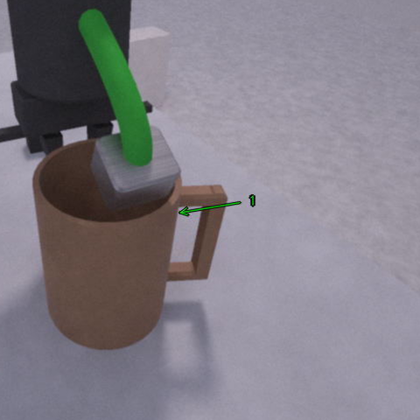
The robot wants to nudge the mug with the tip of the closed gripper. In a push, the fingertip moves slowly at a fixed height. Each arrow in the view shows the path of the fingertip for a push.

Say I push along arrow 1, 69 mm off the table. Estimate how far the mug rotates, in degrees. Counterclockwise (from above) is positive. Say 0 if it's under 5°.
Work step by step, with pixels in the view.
The push goes from [240, 202] to [180, 212].
In the view, it goes mostly left.
The center of mass is at [115, 251]. Projected to the push's height, it's at [116, 223].
The push's line passes through the center of mass.
Pushing left, through the center of mass, slides it with almost no turn.
Answer: 0
